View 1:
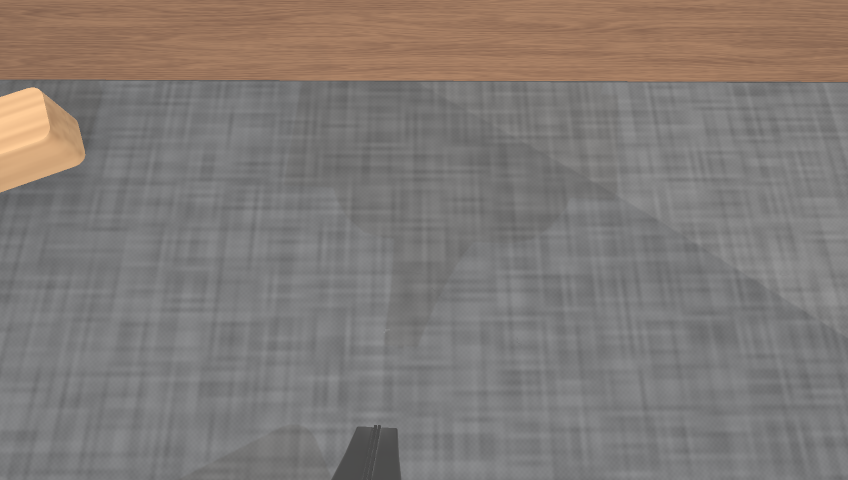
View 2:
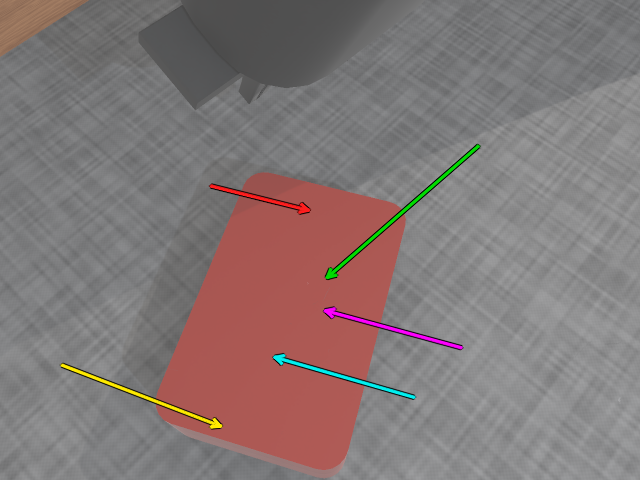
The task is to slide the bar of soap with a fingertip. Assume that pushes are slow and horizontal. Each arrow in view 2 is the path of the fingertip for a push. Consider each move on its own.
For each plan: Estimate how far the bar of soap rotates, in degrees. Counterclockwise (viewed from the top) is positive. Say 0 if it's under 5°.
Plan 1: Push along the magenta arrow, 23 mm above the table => 0
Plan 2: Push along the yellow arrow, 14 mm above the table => 24
